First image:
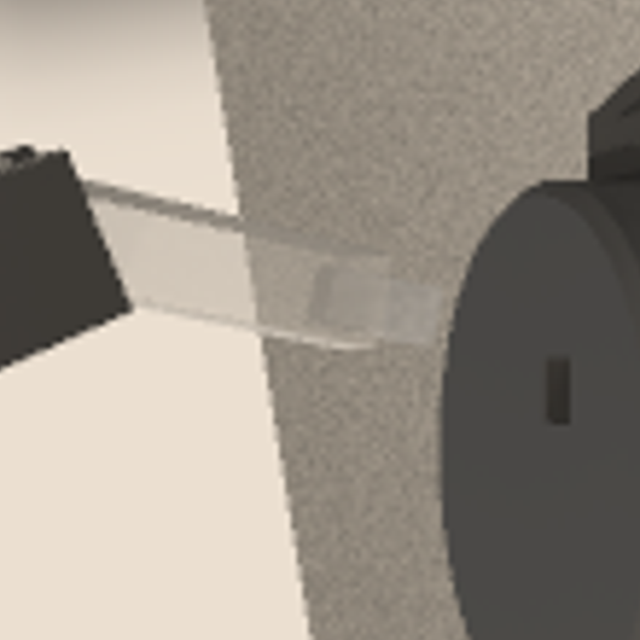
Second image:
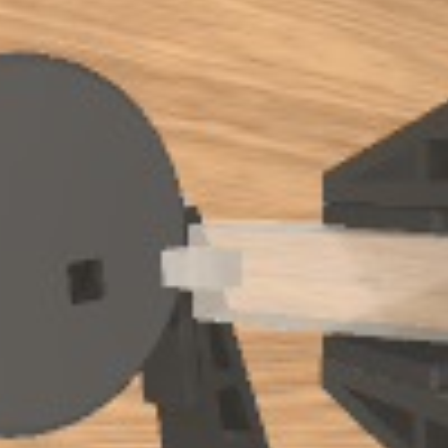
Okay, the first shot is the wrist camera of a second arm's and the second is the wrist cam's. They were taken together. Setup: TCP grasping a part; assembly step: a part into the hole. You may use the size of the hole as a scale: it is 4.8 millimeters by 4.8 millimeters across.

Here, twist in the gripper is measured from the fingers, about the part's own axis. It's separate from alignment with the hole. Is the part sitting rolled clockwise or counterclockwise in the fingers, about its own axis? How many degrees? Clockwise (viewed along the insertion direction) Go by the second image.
Hard to tell from this view: probably between 14.0° clockwise and 16.0° counterclockwise. I'd look again from closer, or from another side.
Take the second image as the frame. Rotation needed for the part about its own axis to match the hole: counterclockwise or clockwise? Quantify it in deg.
Can't tell exactly from this view: probably between 21.0° clockwise and 9.0° counterclockwise. I'd look again from closer, or from another side.
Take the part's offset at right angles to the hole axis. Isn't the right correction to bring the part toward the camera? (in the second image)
Yes
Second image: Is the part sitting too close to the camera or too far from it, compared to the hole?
Too far
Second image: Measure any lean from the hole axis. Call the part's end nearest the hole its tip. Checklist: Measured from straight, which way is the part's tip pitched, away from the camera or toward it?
The tip is pitched 11.5° toward the camera.
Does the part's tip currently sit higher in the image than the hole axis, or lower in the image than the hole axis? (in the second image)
higher
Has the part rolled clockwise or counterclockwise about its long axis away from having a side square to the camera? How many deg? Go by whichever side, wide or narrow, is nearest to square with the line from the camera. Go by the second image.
Unclear from this view: probably between 14.0° clockwise and 22.0° counterclockwise. A closer look or another angle would help.
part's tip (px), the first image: (428, 317)
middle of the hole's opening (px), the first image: (557, 390)
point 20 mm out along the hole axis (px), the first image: (297, 393)
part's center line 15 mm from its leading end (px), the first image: (230, 273)
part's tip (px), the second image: (173, 265)
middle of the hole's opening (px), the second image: (87, 281)
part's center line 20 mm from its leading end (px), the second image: (315, 275)
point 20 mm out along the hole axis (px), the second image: (193, 291)
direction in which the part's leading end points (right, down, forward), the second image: [-0.85, -0.01, 0.53]
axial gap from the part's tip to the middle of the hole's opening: 9.8 mm
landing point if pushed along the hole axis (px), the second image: (123, 261)
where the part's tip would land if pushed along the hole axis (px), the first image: (549, 318)
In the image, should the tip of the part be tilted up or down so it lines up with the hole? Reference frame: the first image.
up
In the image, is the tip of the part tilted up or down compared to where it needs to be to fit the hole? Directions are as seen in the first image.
down
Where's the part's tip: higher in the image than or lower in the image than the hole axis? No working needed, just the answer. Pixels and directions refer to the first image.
higher
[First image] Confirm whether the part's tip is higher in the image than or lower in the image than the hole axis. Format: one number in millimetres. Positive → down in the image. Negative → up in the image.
-5.5
